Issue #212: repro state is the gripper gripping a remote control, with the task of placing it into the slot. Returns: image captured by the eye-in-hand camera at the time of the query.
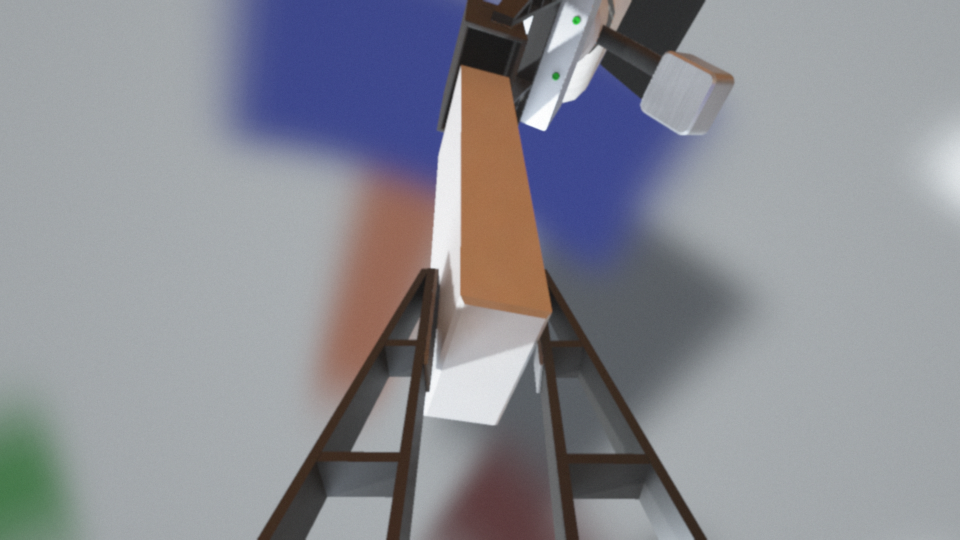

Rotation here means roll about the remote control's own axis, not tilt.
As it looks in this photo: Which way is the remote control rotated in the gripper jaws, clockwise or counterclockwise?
Clockwise
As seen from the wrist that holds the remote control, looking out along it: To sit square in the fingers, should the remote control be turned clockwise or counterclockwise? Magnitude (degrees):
Counterclockwise, 15°
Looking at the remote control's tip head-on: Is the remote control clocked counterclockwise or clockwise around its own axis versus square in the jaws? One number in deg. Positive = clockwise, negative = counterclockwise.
-15
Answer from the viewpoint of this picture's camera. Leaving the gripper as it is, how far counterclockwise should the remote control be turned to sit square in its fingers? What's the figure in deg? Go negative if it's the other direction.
15
